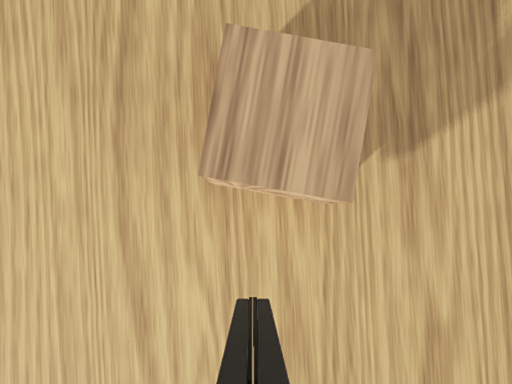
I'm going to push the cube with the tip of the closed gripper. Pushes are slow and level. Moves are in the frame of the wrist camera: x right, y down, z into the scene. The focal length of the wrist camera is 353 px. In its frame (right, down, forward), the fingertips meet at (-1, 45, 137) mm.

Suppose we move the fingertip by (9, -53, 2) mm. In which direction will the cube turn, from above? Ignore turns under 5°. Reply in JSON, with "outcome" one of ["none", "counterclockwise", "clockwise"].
{"outcome": "none"}

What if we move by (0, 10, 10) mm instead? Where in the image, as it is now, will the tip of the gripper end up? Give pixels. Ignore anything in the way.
(253, 323)

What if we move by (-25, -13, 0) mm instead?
(189, 273)

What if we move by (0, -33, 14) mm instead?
(253, 218)
